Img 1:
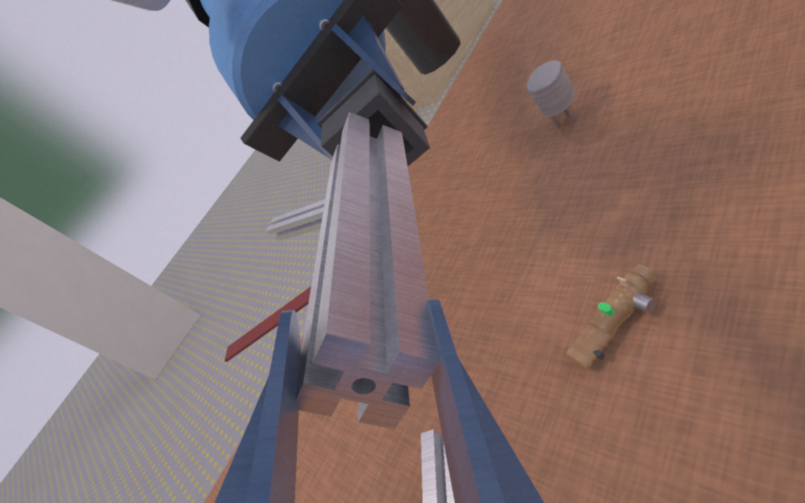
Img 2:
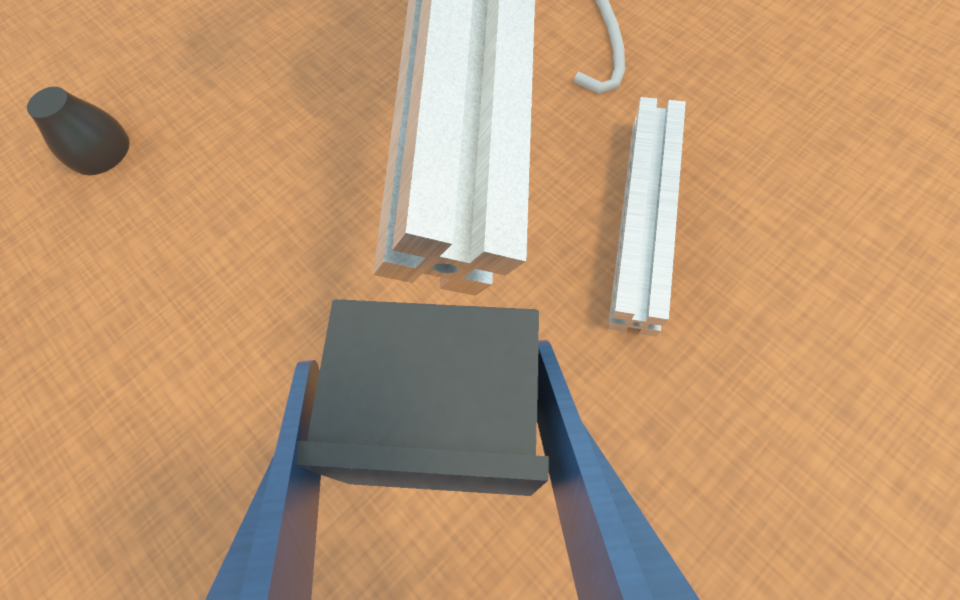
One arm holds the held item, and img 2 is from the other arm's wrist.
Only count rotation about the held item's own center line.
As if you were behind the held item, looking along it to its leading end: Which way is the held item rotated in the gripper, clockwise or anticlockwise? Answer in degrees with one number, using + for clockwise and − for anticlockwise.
23
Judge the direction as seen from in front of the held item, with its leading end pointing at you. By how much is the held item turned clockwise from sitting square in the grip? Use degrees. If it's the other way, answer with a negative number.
-23
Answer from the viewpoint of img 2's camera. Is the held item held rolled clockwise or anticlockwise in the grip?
Anticlockwise
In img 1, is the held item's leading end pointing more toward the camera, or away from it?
Away
